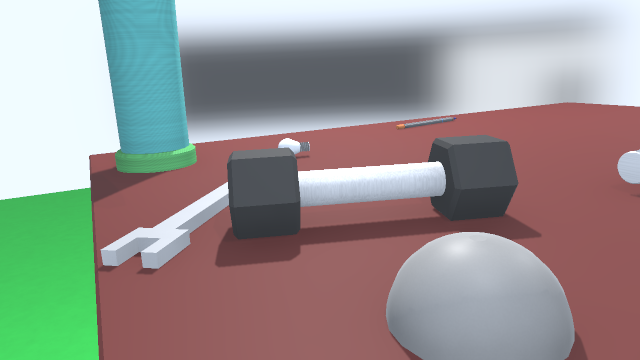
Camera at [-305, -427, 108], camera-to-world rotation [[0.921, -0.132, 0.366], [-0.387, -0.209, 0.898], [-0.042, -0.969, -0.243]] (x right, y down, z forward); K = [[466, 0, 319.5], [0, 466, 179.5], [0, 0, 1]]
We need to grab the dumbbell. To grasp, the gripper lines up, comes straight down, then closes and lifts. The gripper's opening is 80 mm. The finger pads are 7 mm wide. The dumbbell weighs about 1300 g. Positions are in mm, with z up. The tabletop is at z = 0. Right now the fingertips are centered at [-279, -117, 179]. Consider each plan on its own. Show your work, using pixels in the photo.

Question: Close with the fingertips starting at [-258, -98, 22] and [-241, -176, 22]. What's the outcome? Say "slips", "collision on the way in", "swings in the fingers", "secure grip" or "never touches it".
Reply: Open fingertips: [208, 192] and [261, 219]
Their height above the table: 22 mm
Way in: clear.
The fingers overlap it by 31 mm from their tips.
They meet a corner or a slope.
That's too steep for friction to hold.
Answer: slips

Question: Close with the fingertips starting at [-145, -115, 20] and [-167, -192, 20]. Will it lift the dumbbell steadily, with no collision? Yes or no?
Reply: Open fingertips: [359, 179] and [385, 210]
Their height above the table: 20 mm
Way in: clear.
The fingers overlap it by 19 mm from their tips.
Width at the pads: 24 mm
Once gripped, the pads press on it head-on.
Weight: about 1300 g
Center of mass: [369, 183], 1 mm horizontally from the middle of where it's gripped
The pads can hold that.
Answer: Yes
